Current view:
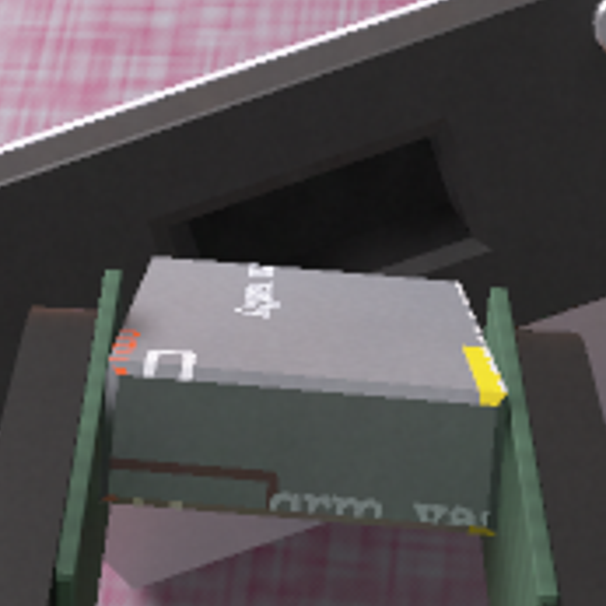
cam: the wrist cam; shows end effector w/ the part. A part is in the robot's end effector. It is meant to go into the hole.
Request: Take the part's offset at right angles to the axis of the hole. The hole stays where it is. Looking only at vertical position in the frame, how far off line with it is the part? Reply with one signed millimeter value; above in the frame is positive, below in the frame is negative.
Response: -4.1 mm

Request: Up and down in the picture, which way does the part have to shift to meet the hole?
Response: Up

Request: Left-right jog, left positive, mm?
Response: -2.2 mm

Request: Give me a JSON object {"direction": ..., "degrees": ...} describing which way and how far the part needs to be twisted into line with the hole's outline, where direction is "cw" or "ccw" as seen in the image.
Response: {"direction": "ccw", "degrees": 24}

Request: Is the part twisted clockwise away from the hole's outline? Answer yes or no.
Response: Yes

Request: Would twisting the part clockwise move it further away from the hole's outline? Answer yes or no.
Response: Yes

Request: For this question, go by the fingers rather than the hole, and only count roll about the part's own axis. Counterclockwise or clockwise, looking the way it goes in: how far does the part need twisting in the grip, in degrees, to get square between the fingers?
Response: counterclockwise, 2 degrees

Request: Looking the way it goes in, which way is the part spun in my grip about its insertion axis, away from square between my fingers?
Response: Clockwise

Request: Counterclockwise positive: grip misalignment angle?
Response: -2°
